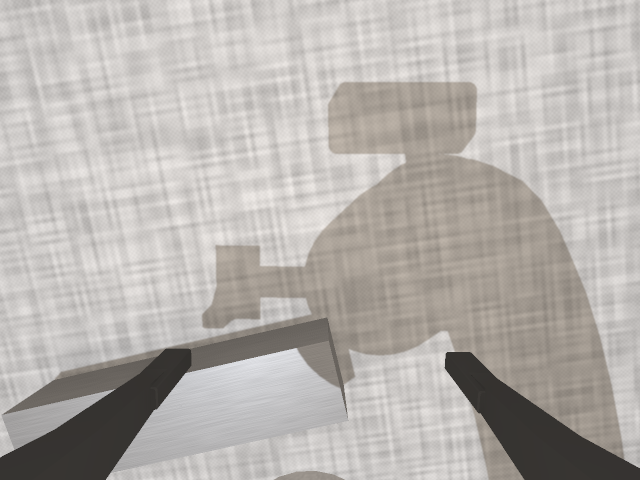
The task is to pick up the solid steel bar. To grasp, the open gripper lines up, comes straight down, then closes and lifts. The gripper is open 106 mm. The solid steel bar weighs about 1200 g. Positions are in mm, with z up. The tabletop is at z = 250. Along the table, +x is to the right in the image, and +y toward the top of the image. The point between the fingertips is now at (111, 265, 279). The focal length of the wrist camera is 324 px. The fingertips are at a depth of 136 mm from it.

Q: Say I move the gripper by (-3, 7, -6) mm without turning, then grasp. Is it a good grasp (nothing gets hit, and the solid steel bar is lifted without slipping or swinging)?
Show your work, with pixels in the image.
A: Open fingertips: (191, 335) and (433, 338)
Their height above the table: 22 mm
Way in: clear.
The fingers overlap it by 5 mm from their tips.
They meet a corner or a slope.
That's too steep for friction to hold.
Answer: No.

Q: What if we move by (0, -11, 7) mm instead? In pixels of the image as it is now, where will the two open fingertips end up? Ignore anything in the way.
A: (186, 391) and (449, 395)

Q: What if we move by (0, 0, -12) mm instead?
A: (202, 345) and (434, 347)

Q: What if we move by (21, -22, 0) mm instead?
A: (242, 406) and (490, 409)

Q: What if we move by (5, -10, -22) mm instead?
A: (220, 356) and (437, 358)

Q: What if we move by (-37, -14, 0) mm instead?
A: (106, 388) and (355, 391)

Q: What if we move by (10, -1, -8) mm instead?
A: (221, 351) and (459, 354)

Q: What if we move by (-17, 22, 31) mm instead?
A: (98, 336) and (432, 340)
